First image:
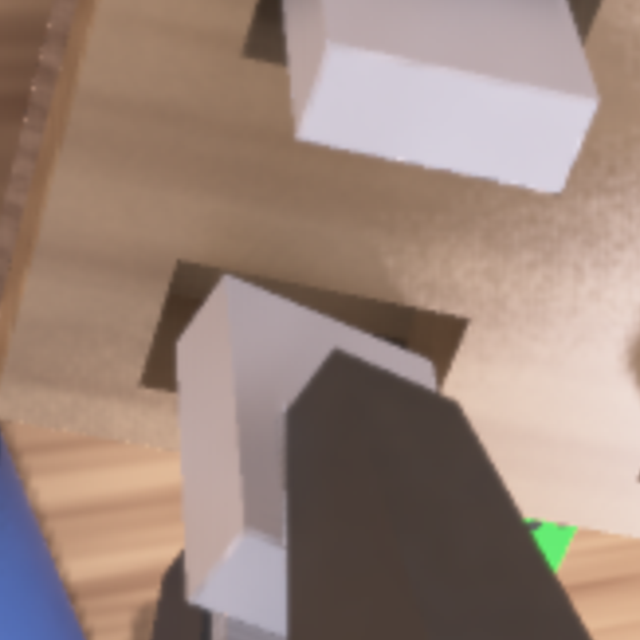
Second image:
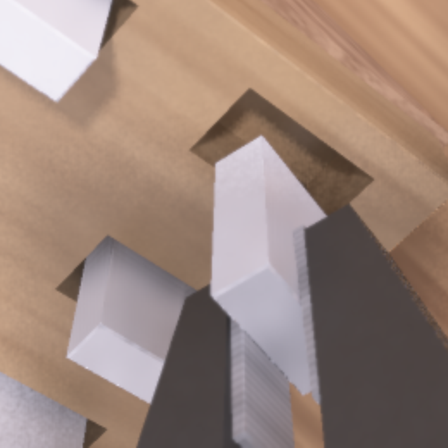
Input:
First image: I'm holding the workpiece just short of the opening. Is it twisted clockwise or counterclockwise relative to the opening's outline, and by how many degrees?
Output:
Clockwise, 15 degrees.
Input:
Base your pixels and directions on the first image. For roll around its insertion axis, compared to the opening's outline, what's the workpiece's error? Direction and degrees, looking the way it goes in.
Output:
Clockwise 15°
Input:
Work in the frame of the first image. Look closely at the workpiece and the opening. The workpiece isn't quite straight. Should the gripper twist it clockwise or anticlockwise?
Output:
anticlockwise
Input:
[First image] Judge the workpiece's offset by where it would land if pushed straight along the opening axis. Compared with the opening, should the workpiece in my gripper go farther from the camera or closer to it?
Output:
It should go farther from the camera.
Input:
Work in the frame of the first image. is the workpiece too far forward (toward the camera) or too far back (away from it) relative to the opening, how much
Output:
too far forward, 3 mm
